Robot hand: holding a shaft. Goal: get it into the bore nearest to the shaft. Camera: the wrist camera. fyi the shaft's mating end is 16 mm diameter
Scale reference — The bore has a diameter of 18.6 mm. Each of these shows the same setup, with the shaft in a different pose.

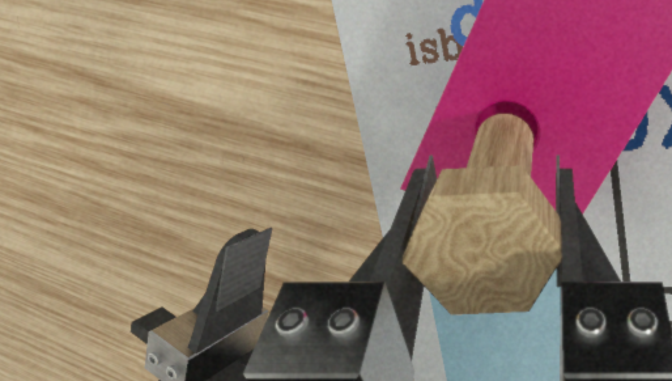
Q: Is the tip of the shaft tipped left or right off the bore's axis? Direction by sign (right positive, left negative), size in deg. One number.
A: 0
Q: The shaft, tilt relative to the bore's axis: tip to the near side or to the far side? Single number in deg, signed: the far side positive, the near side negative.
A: 0

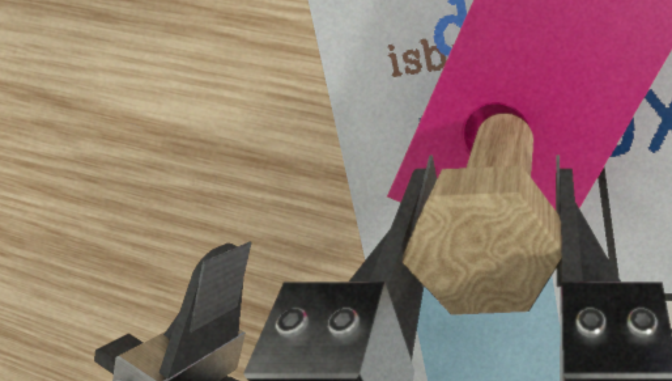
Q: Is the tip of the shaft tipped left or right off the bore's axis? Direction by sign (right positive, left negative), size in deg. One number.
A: 3
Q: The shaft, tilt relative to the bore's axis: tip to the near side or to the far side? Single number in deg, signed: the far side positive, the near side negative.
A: -3

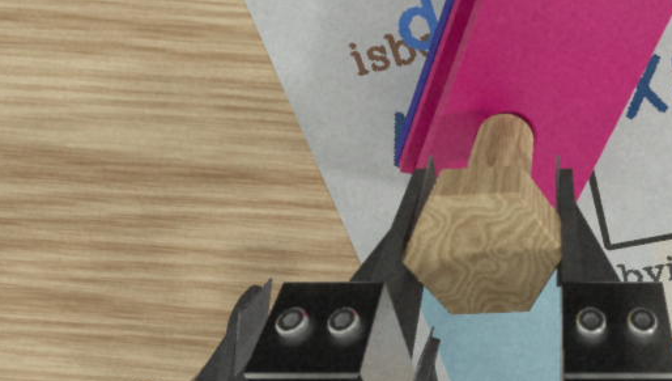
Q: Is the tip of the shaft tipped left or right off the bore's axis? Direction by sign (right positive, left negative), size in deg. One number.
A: 13
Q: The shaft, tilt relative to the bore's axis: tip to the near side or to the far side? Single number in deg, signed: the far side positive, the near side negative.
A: 12
